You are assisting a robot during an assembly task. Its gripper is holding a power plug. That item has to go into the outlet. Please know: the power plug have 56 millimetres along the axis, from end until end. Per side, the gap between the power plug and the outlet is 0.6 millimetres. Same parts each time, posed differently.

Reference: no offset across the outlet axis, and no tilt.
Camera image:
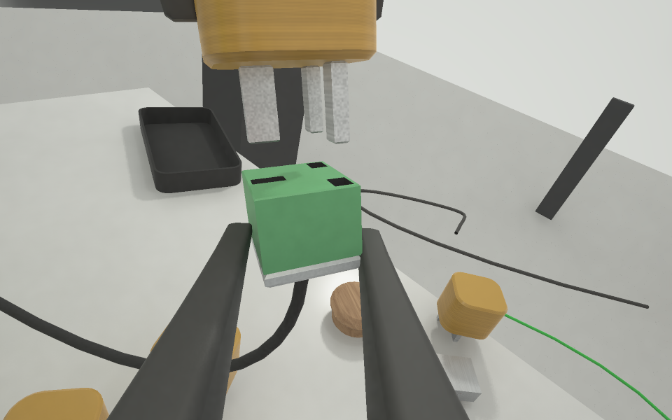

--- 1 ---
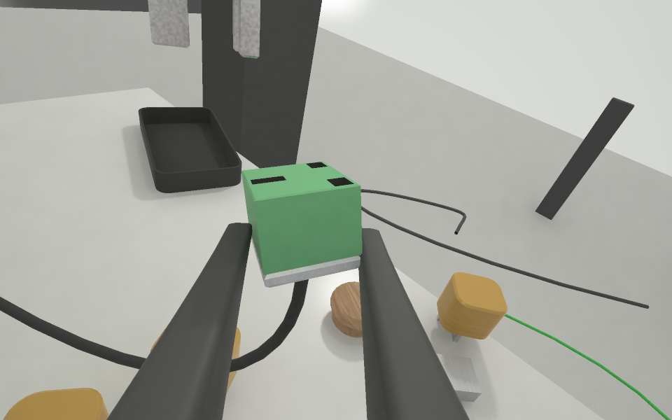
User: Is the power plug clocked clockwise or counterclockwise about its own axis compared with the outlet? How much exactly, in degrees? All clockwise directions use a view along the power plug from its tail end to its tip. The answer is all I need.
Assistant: 1.0° clockwise
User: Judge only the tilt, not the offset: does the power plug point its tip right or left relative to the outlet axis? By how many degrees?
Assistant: 7.6° left
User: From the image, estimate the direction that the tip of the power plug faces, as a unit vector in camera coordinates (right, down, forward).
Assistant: [-0.12, 0.90, 0.41]

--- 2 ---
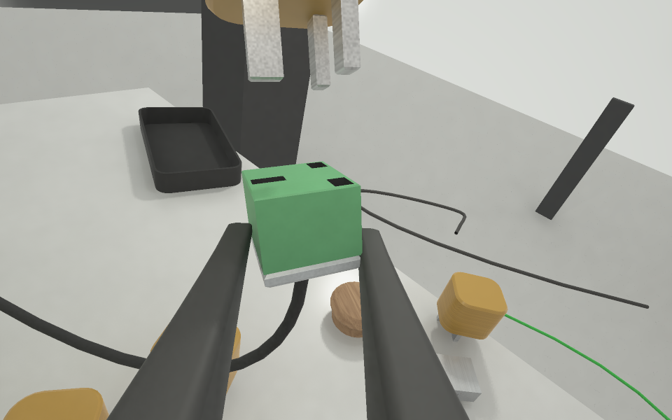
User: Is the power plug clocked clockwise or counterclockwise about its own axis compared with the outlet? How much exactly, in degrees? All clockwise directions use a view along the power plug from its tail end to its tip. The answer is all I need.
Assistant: 0.0°
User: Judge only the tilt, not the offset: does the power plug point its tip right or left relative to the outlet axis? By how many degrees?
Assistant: 0.7° left
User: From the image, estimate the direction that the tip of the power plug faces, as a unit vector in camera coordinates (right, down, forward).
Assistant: [0.05, 0.98, 0.17]

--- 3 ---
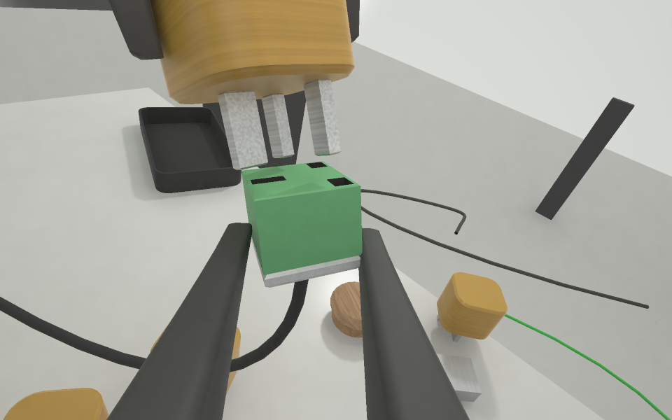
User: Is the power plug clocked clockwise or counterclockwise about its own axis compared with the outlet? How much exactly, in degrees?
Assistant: 22.3° counterclockwise
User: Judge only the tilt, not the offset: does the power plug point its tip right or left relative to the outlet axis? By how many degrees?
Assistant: 4.9° right
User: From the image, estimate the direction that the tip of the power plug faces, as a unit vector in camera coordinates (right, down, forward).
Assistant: [0.15, 0.96, 0.23]

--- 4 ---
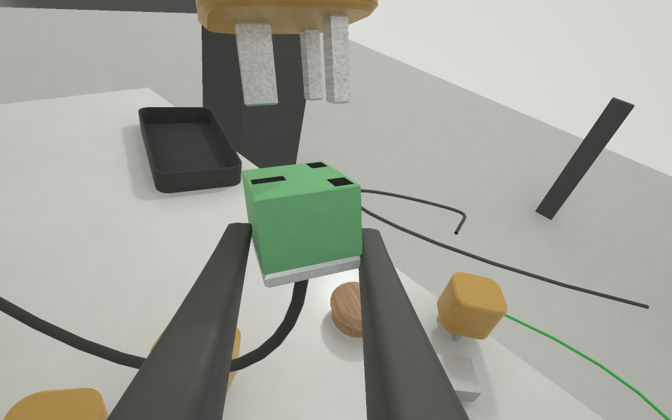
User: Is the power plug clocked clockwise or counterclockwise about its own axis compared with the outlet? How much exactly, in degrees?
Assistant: 0.0°
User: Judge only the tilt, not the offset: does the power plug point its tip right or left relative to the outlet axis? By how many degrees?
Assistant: 0.0°
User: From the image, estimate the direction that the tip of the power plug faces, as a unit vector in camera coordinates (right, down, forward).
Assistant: [0.04, 0.94, 0.34]

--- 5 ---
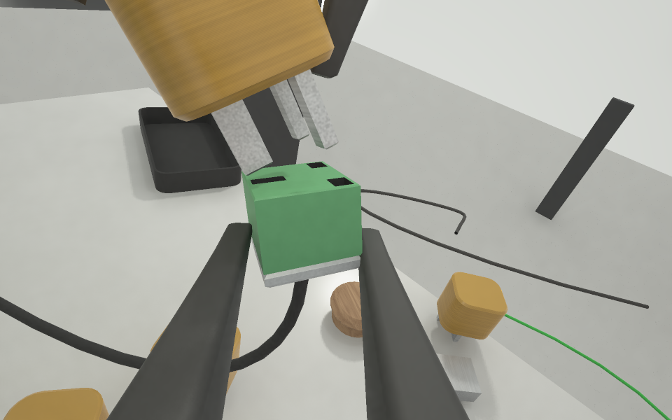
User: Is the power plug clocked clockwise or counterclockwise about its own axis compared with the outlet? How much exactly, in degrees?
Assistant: 4.2° counterclockwise
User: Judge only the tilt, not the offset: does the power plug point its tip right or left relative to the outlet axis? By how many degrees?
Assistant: 19.4° right
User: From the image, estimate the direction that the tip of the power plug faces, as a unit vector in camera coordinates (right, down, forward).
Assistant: [0.36, 0.83, 0.42]

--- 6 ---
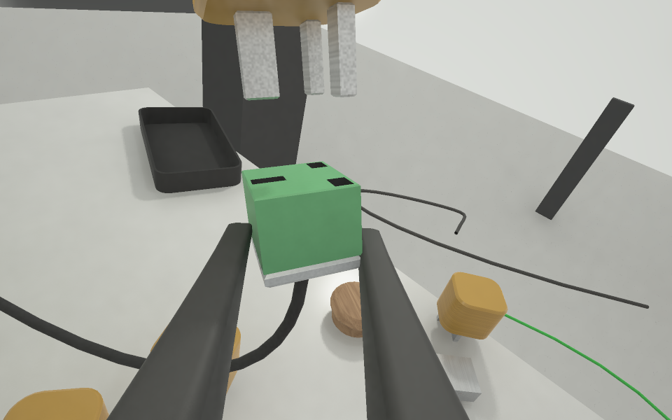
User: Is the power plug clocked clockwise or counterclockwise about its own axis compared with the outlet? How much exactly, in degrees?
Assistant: 2.2° counterclockwise
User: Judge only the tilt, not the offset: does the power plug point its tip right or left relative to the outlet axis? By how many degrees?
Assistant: 0.0°
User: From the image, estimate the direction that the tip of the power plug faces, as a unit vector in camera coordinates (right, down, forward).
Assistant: [0.04, 0.94, 0.34]

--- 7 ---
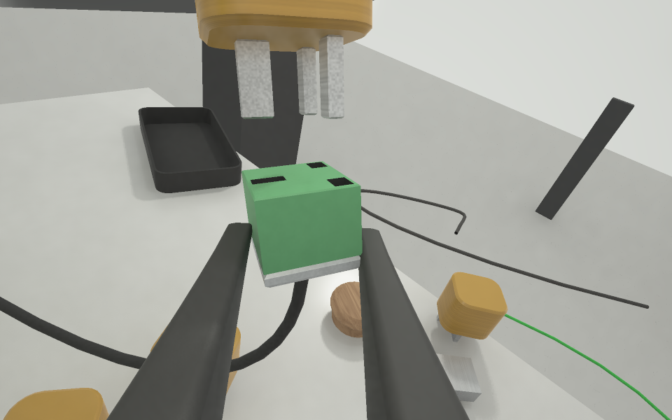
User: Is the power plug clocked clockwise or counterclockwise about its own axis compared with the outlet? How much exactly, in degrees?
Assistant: 1.2° counterclockwise
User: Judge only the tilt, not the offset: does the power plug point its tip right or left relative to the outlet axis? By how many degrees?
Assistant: 1.9° left
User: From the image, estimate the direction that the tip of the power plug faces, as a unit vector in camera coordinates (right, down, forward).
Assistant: [0.01, 0.95, 0.30]
